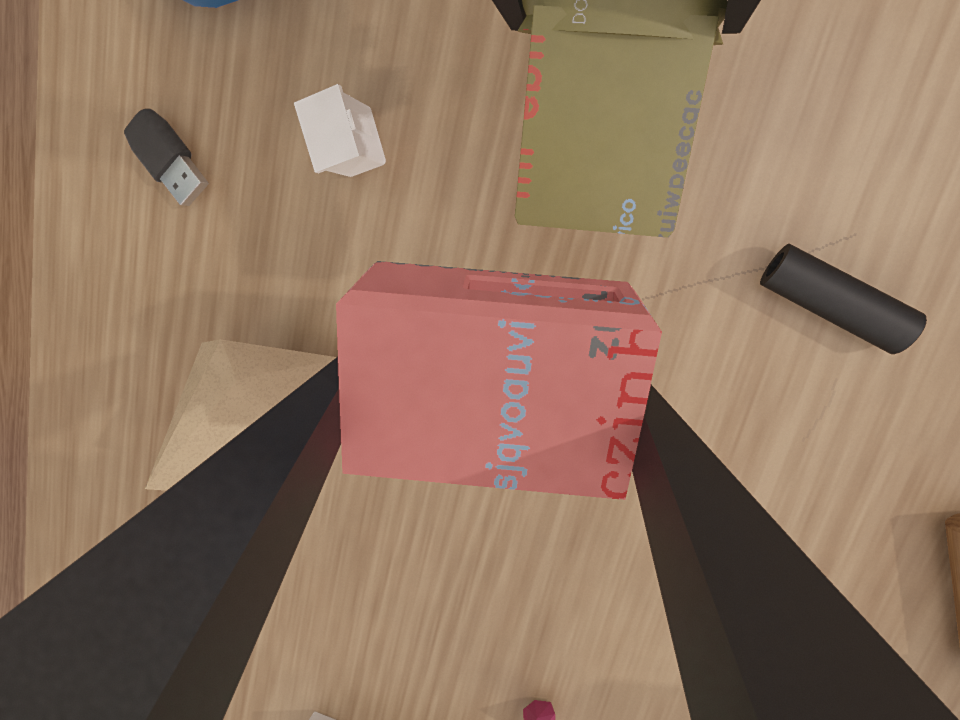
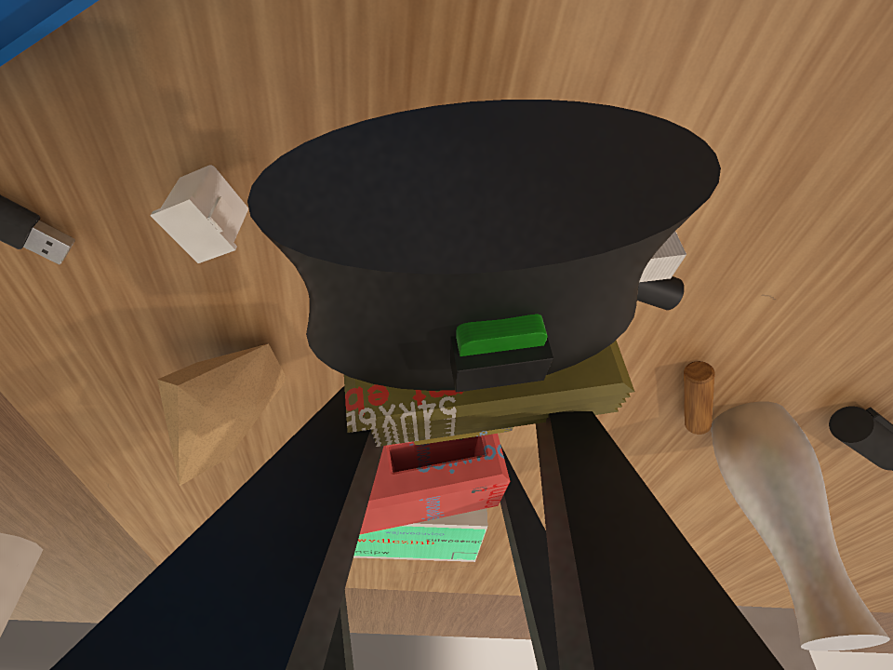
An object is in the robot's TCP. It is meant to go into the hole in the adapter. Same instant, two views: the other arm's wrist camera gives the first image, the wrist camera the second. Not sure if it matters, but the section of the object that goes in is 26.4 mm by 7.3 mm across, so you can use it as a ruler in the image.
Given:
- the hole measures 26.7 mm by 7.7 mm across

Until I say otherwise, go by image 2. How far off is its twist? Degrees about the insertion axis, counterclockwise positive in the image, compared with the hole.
-3
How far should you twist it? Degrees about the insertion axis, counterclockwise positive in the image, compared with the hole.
+3
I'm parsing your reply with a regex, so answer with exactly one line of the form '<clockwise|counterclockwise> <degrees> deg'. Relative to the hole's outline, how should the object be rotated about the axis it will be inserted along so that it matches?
counterclockwise 3 deg
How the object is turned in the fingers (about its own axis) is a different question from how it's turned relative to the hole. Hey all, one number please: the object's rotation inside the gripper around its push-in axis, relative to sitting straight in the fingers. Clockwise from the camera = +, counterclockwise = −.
-14°
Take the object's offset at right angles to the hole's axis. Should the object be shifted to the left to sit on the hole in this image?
Yes
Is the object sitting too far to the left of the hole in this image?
No
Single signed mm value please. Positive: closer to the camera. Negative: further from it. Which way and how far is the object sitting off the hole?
-4
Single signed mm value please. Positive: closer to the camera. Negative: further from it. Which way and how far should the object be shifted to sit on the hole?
4
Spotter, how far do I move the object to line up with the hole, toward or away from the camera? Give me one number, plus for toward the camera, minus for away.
+4 mm
